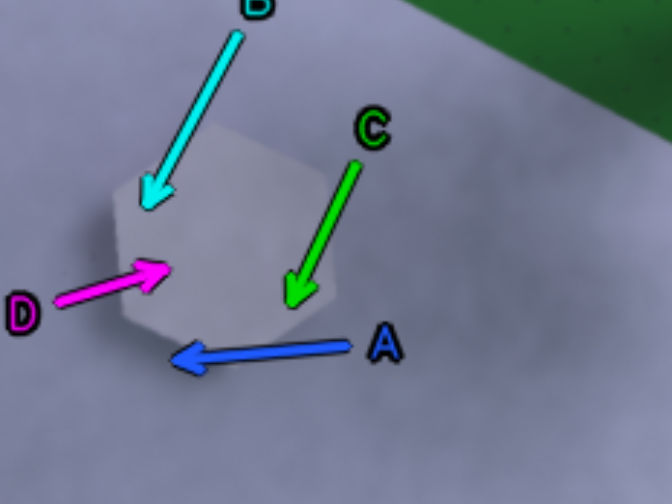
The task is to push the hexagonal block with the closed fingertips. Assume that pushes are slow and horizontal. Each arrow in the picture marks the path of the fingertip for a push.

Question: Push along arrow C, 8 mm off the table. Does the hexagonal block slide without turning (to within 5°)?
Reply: No.
